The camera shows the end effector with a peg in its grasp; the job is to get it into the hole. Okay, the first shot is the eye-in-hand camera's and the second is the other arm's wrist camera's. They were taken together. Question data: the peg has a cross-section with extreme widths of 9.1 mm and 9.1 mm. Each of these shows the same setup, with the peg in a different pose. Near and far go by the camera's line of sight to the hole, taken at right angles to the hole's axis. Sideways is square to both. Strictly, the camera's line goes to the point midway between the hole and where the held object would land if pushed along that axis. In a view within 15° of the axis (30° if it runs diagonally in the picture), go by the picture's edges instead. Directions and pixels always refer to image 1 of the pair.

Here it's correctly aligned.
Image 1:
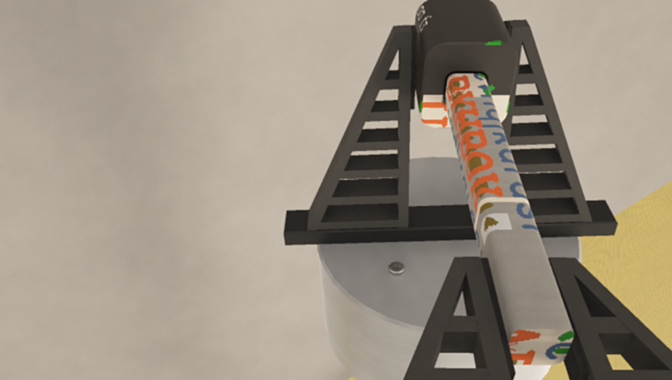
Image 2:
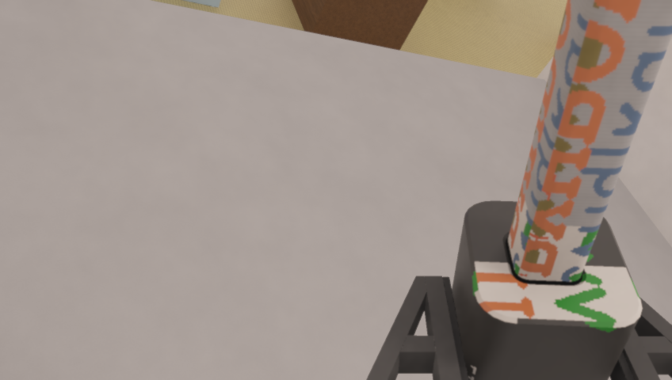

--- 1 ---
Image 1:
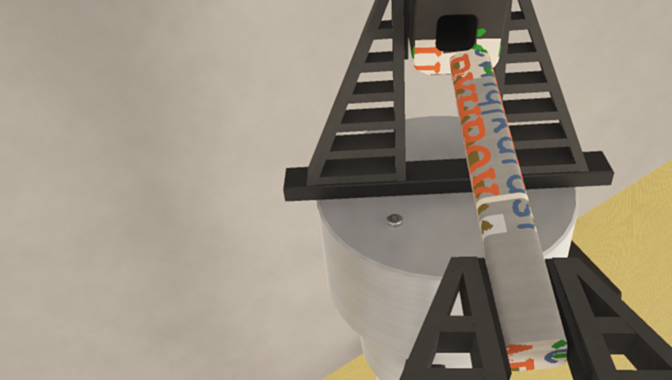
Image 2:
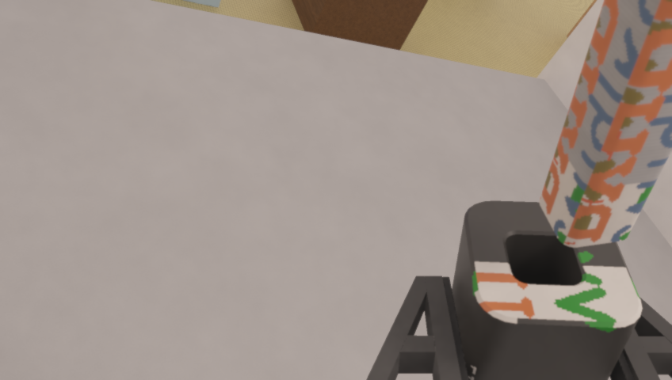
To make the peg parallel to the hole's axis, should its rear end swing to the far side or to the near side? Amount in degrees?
5° to the near side

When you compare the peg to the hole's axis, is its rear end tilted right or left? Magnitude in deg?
2° left

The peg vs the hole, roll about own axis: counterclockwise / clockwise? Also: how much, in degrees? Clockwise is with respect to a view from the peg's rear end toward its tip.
12° counterclockwise

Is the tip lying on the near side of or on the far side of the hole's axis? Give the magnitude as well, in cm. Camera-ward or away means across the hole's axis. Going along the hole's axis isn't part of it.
0.36 cm to the far side

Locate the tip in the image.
[470, 67]

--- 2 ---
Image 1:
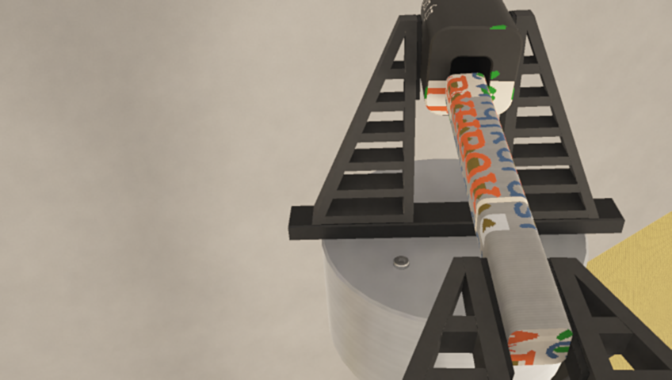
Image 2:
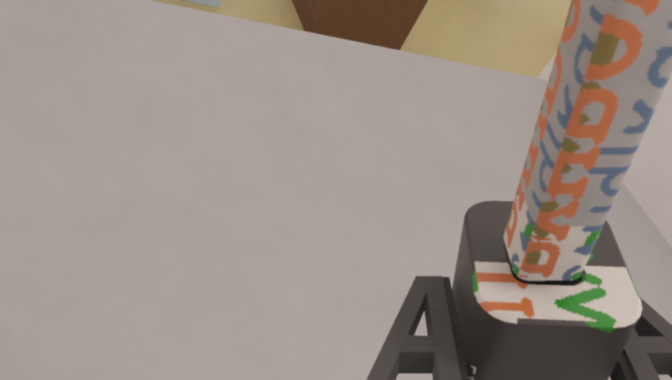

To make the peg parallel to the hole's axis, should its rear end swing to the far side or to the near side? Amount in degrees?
3° to the near side

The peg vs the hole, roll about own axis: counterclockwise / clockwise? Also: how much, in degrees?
5° counterclockwise

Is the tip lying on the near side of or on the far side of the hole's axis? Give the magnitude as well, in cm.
0.17 cm to the far side

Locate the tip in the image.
[464, 90]

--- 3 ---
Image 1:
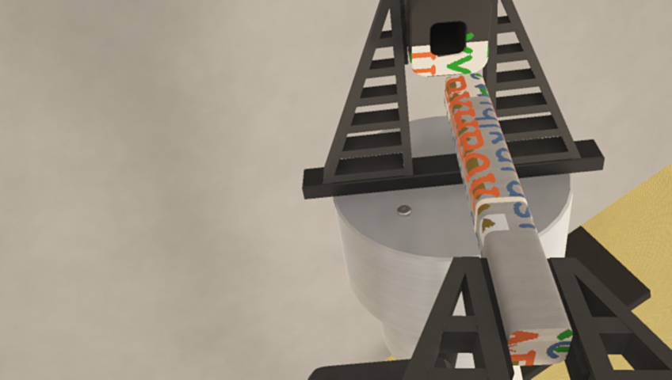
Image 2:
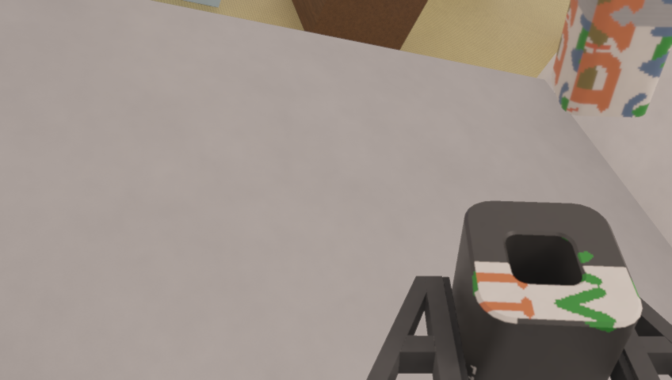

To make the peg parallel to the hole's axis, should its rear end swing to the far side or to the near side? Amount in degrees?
0°

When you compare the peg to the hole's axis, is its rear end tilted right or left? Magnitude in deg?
0°

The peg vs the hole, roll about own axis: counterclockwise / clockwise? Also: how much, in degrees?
0°

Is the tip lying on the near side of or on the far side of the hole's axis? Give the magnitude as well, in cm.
0.02 cm to the far side

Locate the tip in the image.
[463, 90]

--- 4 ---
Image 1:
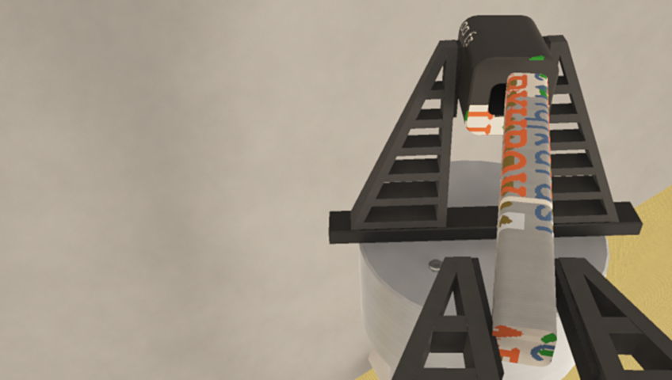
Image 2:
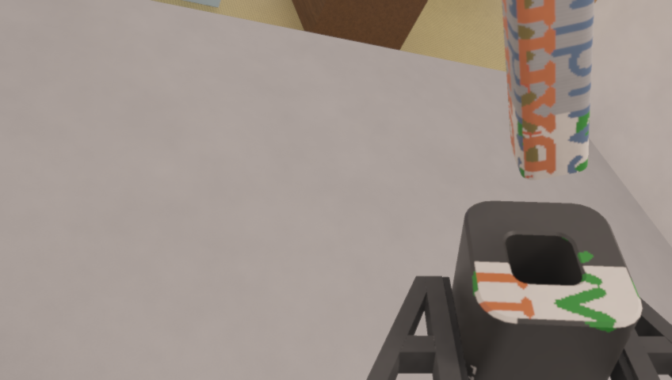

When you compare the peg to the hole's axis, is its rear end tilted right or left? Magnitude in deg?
12° left

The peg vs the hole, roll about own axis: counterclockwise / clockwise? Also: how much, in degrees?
4° counterclockwise

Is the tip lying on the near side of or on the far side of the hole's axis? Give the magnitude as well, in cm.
0.84 cm to the near side

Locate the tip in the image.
[526, 90]
